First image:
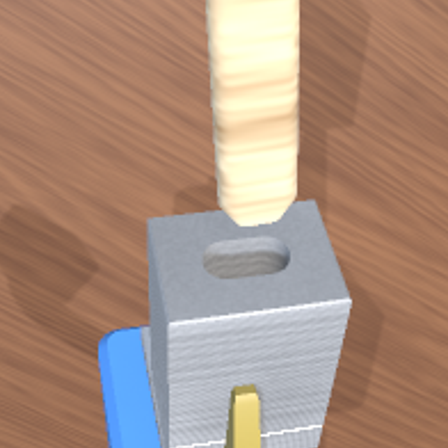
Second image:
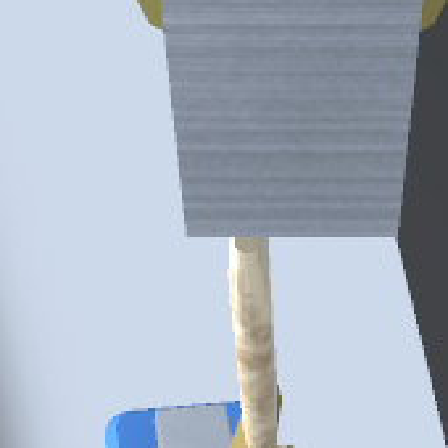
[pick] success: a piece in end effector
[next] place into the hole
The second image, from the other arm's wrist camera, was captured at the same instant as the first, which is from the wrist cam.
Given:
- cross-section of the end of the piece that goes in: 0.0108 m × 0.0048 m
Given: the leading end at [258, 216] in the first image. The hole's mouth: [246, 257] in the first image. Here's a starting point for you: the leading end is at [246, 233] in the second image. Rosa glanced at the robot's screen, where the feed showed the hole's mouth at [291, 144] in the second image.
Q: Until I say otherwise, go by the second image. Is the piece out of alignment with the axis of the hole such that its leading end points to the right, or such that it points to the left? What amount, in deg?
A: left, 1°
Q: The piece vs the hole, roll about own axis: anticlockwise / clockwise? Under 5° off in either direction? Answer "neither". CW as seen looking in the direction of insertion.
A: neither
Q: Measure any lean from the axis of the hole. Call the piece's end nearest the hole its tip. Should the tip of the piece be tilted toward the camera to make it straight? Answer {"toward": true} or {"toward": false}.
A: {"toward": true}
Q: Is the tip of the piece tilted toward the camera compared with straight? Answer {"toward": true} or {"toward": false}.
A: {"toward": false}
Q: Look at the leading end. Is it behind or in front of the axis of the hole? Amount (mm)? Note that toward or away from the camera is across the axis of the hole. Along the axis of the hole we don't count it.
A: 0 mm
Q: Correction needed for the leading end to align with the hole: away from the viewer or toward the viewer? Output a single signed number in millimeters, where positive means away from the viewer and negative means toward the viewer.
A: 0
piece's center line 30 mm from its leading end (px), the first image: [253, 37]
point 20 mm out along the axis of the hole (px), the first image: [254, 162]
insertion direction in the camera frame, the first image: [-0.07, 0.73, 0.68]
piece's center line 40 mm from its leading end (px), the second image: [261, 424]
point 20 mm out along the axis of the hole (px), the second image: [292, 258]
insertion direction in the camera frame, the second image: [-0.01, -0.61, -0.79]
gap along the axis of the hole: 15 mm
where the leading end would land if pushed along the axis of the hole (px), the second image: [242, 146]
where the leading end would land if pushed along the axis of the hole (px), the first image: [251, 284]
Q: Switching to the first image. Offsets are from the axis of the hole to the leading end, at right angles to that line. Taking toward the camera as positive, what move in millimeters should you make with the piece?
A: -5 mm
